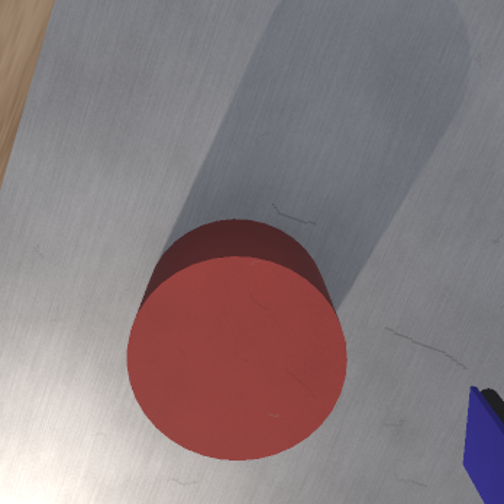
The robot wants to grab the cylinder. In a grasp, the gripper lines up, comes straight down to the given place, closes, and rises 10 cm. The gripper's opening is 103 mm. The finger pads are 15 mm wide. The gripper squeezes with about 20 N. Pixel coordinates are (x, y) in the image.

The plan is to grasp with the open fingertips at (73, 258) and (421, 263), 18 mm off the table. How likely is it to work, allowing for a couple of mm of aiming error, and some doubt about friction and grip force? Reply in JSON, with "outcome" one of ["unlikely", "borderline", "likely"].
{"outcome": "borderline"}
